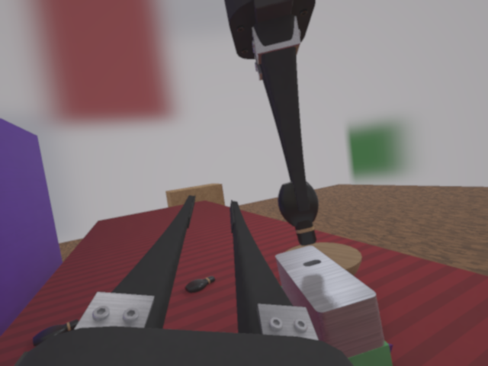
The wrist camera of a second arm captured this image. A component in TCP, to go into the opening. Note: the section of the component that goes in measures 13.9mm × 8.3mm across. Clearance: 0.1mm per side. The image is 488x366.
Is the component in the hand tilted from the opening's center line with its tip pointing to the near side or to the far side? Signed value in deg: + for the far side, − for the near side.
+0.8
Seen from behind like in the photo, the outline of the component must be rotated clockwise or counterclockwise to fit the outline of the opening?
counterclockwise
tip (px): (308, 243)
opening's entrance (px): (312, 263)
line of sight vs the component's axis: 68.5°
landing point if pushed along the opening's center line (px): (312, 262)
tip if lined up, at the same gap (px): (308, 243)
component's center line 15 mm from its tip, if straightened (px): (304, 224)
